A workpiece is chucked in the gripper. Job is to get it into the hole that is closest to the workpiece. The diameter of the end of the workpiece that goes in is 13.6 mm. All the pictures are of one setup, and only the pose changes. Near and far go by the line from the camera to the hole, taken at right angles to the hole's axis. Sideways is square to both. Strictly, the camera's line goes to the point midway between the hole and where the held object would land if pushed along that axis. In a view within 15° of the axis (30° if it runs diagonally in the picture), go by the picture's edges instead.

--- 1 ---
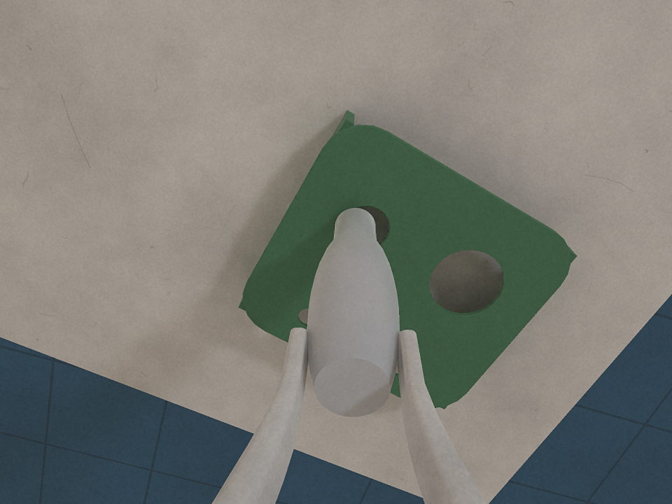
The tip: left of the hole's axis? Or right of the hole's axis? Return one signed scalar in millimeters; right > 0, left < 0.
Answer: -4
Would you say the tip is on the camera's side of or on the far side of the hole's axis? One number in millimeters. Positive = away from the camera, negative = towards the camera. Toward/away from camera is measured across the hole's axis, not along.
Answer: -1
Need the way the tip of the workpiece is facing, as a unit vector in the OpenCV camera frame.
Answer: [0.04, -0.45, 0.89]

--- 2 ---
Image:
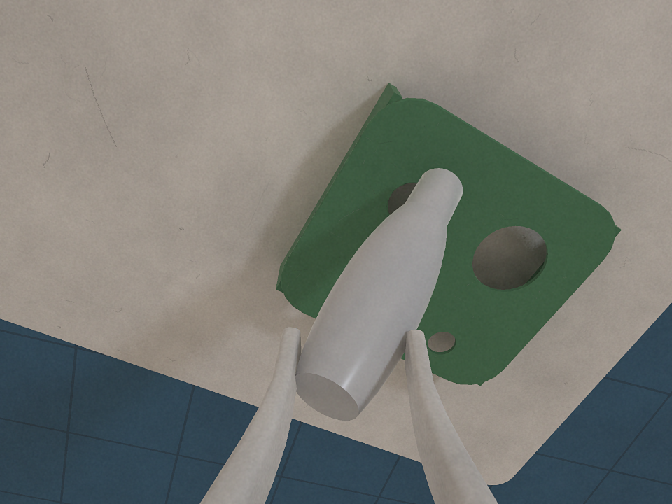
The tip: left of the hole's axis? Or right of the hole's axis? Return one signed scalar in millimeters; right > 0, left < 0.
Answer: 11
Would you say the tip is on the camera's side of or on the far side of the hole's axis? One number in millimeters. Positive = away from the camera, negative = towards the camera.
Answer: -6
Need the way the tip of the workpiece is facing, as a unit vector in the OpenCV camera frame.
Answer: [0.43, -0.63, 0.65]

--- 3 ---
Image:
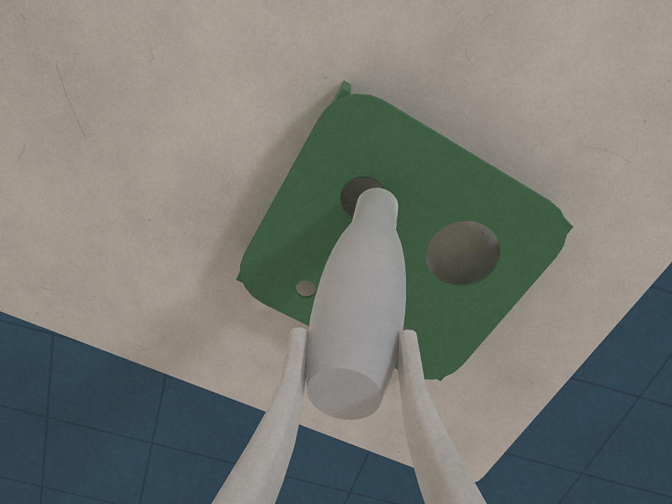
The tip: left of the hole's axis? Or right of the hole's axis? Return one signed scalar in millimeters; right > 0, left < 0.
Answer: 5
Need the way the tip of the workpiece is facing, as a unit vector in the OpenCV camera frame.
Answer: [0.15, -0.55, 0.82]

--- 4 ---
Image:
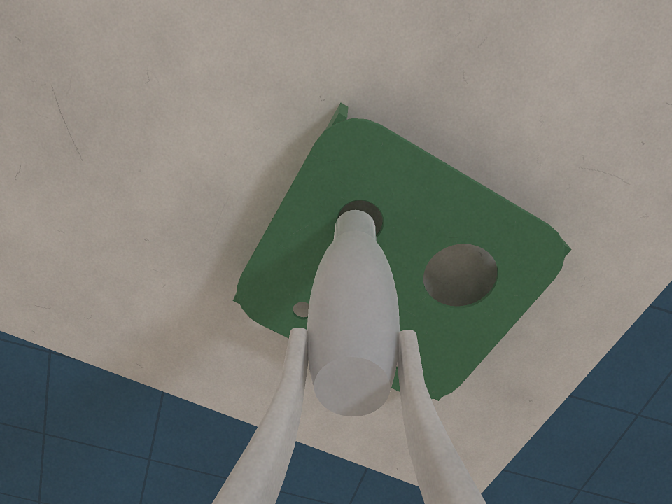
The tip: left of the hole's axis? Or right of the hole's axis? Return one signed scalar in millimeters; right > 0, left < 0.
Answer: -2
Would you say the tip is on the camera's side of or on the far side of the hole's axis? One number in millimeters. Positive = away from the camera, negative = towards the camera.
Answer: 2
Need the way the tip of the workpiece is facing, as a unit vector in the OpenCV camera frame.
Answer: [0.04, -0.44, 0.90]

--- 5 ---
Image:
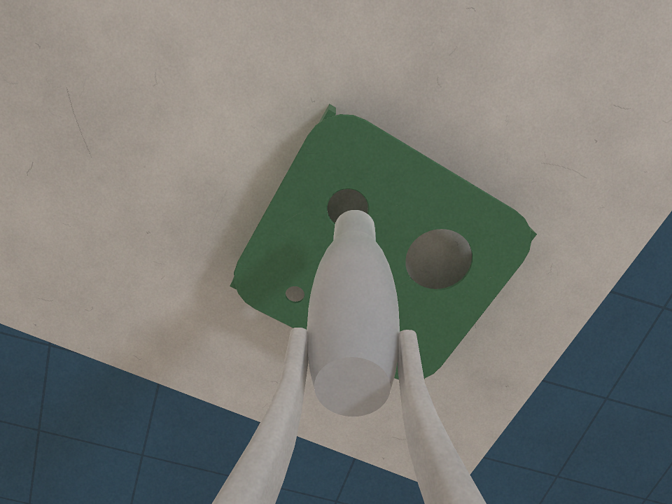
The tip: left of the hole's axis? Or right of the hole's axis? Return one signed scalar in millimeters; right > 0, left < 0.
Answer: 2
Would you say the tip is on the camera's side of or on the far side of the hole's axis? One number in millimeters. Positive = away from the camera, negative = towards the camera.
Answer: 0
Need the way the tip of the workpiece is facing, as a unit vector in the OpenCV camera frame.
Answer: [0.04, -0.44, 0.90]

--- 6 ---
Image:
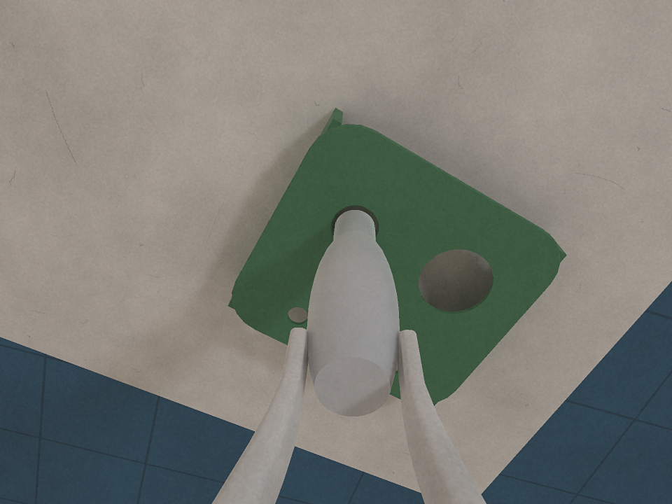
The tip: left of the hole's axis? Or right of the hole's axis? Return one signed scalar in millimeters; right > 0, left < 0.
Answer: 0
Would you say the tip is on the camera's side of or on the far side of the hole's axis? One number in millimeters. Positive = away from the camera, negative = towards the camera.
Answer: 0
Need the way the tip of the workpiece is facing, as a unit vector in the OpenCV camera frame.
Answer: [0.04, -0.44, 0.90]

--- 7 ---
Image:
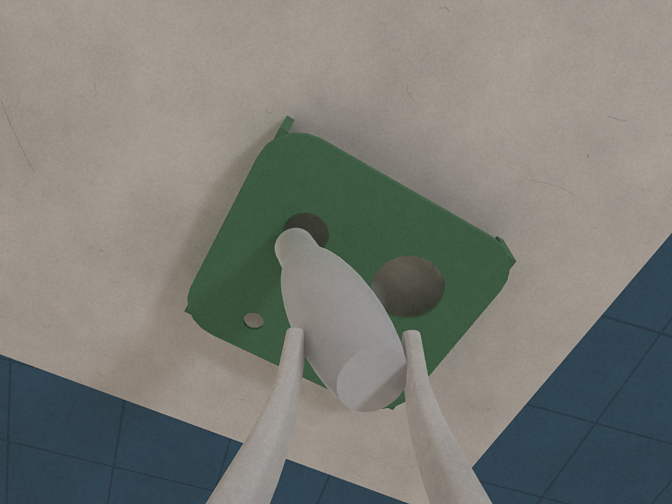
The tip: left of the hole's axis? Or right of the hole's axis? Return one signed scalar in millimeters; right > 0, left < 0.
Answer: -3
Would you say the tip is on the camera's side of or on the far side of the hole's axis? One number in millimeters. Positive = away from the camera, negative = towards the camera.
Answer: 4
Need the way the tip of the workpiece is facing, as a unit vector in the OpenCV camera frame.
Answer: [-0.27, -0.34, 0.90]
